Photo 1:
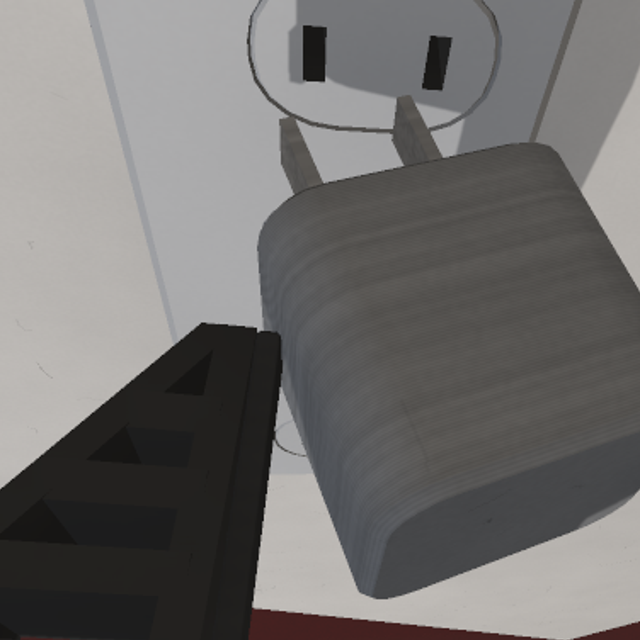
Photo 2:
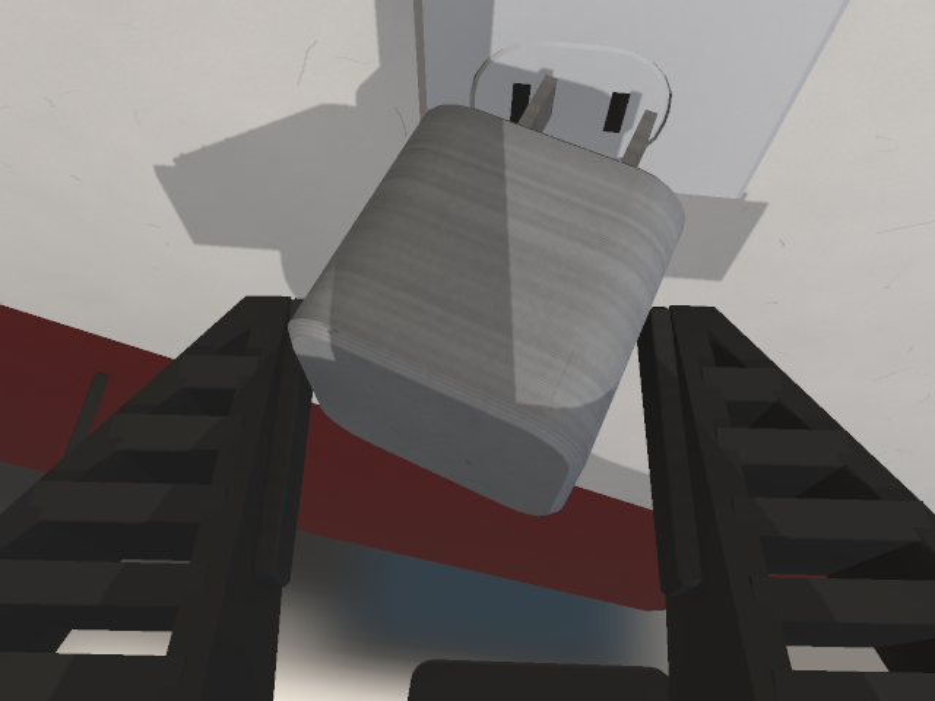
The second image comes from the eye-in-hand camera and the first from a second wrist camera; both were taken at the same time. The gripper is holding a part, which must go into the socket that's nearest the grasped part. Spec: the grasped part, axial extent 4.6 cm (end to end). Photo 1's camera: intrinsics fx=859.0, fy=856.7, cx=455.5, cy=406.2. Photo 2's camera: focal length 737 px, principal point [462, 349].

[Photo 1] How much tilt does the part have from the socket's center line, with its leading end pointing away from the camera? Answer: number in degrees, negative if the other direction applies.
-1
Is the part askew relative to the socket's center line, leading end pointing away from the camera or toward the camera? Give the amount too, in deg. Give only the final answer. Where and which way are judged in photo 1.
1 degree toward
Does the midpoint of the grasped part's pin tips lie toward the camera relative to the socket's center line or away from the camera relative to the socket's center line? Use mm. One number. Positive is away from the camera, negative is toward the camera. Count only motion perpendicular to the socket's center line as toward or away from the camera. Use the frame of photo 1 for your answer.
+5
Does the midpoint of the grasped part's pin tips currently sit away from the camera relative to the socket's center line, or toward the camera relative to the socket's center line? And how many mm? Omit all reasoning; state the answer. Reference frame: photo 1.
5 mm away
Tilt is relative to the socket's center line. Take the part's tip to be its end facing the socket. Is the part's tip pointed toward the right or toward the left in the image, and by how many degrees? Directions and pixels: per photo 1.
Toward the left, 19°
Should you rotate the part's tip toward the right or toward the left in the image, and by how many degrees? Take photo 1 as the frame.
Toward the right, 19°
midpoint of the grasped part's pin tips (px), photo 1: [343, 126]
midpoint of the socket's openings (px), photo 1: [376, 59]
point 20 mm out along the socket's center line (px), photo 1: [383, 212]
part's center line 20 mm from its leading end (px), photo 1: [413, 274]
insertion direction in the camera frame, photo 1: [-0.07, -0.90, 0.44]
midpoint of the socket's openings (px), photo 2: [568, 108]
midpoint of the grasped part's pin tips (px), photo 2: [597, 110]
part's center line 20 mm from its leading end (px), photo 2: [534, 232]
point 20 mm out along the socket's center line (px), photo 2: [559, 232]
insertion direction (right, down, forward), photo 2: [0.11, -0.89, 0.44]
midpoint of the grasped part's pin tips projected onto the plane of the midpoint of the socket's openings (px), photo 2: [598, 82]
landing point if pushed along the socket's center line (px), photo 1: [343, 93]
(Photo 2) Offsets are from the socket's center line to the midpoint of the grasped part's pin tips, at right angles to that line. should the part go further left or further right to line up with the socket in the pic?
further left
